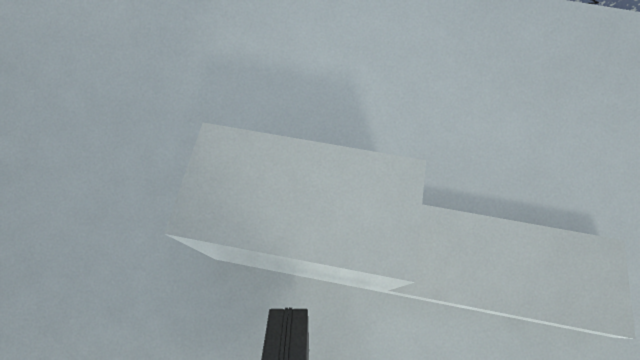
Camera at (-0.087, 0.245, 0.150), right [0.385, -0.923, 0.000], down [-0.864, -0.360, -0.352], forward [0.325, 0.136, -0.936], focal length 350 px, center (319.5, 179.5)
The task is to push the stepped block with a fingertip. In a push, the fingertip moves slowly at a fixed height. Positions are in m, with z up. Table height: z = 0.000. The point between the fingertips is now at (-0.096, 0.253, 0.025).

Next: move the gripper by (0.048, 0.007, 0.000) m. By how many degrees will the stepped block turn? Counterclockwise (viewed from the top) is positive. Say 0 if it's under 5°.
-19

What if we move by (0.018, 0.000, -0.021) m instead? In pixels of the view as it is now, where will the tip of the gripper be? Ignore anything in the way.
(313, 282)

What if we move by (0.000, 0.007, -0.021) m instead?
(279, 319)
